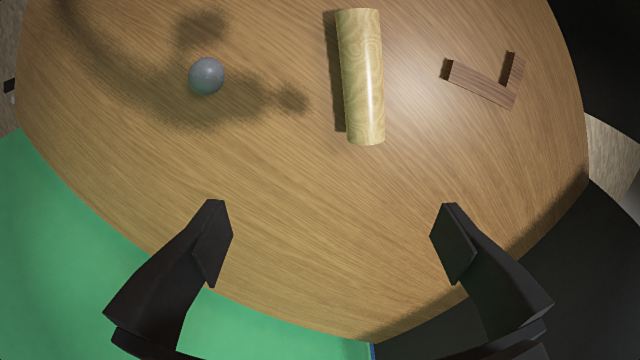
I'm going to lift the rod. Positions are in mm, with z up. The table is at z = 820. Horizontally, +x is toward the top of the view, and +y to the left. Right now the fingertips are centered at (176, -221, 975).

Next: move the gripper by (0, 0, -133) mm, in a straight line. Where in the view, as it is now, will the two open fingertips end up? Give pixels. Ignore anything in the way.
(277, 124) and (374, 127)

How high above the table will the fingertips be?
23 mm

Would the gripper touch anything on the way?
Yes

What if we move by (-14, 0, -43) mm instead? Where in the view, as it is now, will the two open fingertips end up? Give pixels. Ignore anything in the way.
(256, 190) and (402, 192)

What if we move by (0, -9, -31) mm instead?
(262, 180) and (426, 183)

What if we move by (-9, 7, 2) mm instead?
(218, 234) and (417, 237)

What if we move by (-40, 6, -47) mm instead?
(255, 218) and (385, 220)

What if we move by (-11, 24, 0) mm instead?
(191, 232) and (380, 240)

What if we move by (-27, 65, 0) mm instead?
(147, 246) and (293, 264)

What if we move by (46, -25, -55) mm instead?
(293, 84) and (446, 97)

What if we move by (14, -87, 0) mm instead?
(438, 190) and (551, 189)
